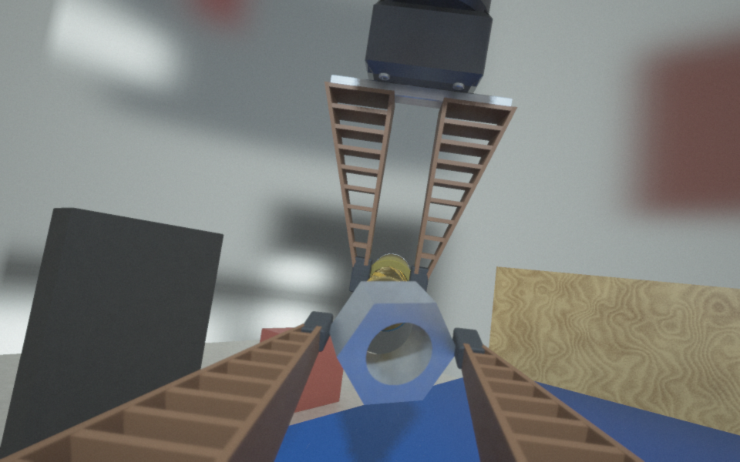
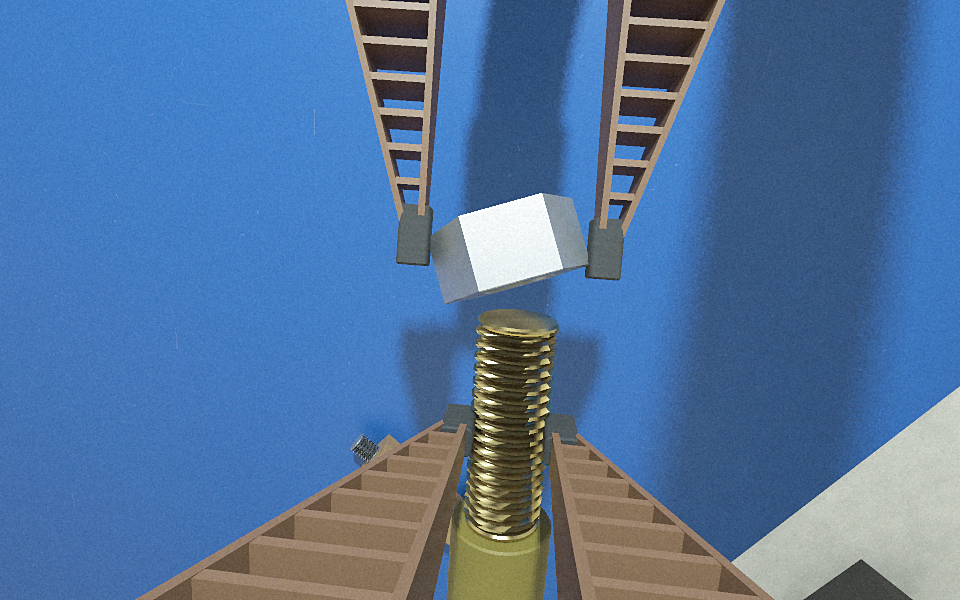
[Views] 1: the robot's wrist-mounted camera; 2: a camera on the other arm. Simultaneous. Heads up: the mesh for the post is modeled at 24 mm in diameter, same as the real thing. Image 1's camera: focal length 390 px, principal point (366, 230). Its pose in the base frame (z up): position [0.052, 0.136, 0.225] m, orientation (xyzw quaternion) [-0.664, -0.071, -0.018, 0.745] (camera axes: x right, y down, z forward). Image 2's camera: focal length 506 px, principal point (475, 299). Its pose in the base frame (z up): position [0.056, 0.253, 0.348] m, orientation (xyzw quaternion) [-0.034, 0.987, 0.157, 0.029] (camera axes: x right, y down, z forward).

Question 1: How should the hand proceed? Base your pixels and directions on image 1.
Swing the grasped object's rear end 18° left and 15° up in the image, pivoting on its leading end. Move the grasped object 8 mm up in the image. Then push it straight on.
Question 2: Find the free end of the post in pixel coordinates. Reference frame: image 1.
(384, 304)
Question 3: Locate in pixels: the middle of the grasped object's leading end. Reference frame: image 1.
(383, 326)
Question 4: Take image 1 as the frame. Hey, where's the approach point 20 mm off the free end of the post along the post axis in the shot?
(382, 313)
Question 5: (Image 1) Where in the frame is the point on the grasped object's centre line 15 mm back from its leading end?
(395, 346)
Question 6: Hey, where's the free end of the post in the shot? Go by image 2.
(518, 318)
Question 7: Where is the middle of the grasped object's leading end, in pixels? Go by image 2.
(517, 284)
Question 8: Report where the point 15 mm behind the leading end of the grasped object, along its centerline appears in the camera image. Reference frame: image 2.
(504, 235)
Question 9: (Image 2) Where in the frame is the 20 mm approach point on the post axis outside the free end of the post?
(524, 248)
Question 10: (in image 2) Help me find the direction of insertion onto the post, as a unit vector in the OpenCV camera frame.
[-0.06, 0.97, 0.22]
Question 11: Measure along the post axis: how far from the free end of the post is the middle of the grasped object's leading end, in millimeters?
8 mm
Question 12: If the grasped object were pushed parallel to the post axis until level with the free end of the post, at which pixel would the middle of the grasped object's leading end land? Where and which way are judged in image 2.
(515, 311)
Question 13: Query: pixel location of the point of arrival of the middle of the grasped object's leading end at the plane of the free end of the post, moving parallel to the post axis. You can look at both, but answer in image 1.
(384, 322)
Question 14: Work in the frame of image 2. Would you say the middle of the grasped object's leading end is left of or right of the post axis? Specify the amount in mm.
1 mm left
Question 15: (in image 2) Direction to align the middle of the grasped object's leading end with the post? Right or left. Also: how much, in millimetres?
1 mm right
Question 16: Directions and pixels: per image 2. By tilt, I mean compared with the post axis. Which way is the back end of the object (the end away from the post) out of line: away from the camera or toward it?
Away from the camera
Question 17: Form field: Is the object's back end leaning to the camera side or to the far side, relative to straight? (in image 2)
The back end leans 13° to the far side.
